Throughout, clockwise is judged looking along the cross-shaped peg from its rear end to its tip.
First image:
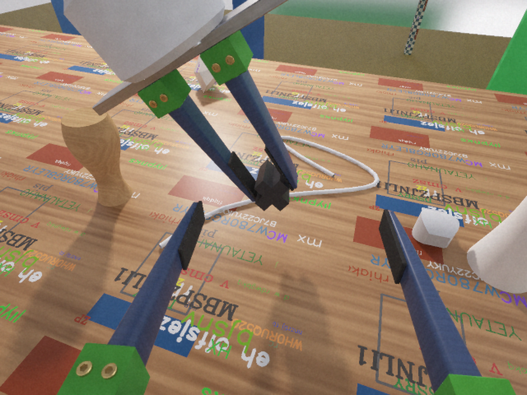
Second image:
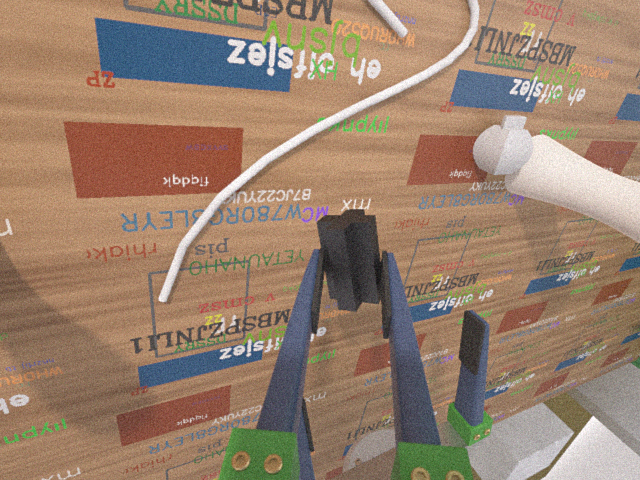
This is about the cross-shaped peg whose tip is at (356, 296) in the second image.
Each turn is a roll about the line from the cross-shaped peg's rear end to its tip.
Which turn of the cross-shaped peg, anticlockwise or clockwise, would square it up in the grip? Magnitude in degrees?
anticlockwise, 20.5°

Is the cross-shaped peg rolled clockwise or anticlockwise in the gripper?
clockwise
